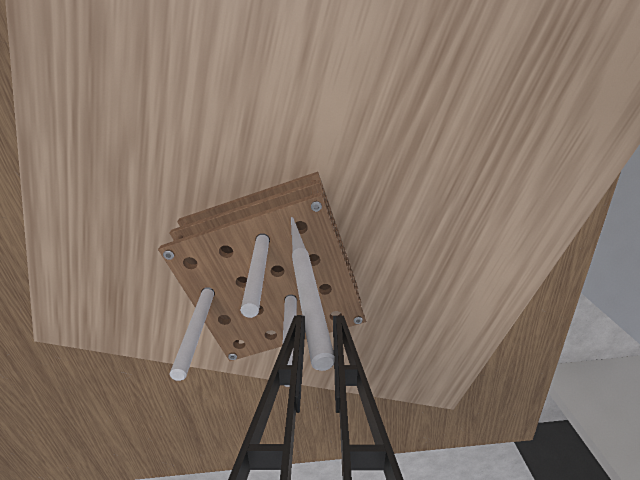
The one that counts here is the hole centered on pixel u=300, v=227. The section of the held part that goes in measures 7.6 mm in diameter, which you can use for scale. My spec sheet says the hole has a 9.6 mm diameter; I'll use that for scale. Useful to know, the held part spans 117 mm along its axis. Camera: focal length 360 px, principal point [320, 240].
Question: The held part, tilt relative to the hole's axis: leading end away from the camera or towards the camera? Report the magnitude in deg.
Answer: 1° towards
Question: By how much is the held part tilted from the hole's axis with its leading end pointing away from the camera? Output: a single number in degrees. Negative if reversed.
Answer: -1
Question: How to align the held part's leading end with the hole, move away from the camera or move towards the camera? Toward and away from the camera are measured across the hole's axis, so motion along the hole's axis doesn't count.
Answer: Away
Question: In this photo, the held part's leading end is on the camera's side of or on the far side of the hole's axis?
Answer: Camera's side
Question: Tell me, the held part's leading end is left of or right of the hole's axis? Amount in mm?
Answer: 5 mm left
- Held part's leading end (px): [292, 218]
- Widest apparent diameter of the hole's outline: 15 px
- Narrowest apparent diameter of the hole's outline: 13 px
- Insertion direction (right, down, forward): [-0.05, -0.47, 0.88]
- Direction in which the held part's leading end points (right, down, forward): [-0.16, -0.48, 0.86]
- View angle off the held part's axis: 26°
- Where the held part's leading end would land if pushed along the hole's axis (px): [292, 214]
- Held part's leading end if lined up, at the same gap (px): [300, 231]
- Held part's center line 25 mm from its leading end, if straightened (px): [291, 236]
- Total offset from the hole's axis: 11 mm
